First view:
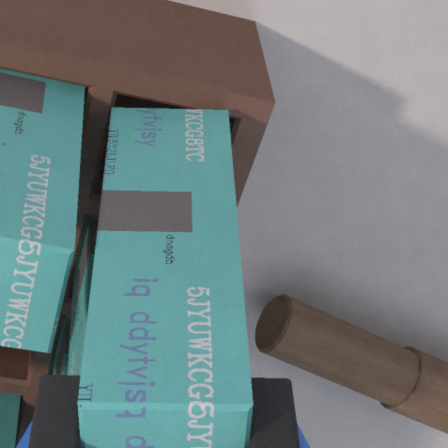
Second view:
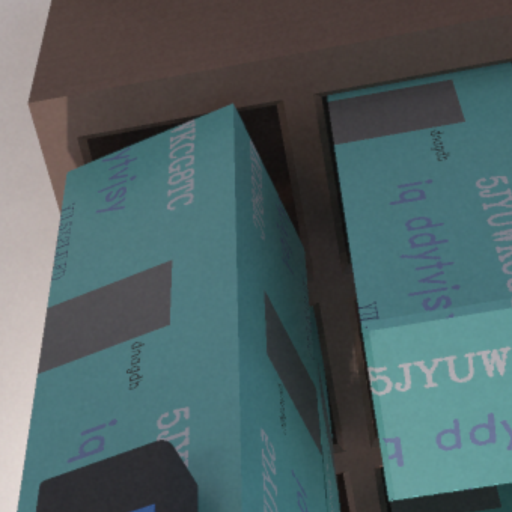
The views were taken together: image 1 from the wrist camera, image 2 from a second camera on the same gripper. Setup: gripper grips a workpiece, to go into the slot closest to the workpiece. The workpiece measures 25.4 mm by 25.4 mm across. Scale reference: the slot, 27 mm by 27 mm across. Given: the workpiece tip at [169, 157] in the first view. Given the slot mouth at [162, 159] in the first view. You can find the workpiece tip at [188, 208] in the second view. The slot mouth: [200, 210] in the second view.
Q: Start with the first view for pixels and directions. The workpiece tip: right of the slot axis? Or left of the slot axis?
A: Right
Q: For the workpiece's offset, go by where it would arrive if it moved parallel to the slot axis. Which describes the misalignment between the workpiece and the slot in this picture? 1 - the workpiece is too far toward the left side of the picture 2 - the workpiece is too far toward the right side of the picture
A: 2
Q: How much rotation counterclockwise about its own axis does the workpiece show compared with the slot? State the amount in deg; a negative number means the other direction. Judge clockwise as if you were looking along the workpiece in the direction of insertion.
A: 13
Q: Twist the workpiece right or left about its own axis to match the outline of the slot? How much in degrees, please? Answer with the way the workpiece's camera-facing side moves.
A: Right, 13 degrees
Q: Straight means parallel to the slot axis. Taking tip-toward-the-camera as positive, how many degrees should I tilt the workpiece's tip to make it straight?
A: 2 degrees
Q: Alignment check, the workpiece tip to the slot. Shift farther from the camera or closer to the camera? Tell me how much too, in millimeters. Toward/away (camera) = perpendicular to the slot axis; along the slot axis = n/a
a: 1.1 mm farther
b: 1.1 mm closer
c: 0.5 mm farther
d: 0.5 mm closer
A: a
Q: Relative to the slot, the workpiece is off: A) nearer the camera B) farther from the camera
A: A
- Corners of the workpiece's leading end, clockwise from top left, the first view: [115, 109], [224, 111], [219, 202], [117, 201]
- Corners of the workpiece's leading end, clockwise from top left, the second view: [74, 171], [230, 107], [297, 243], [150, 300]
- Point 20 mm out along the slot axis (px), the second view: [199, 283]
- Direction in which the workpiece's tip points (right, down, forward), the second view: [-0.01, -0.66, 0.75]
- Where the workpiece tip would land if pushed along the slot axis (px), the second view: [188, 205]
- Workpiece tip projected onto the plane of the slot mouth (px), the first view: [169, 155]
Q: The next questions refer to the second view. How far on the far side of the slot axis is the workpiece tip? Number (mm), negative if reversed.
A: -0.8
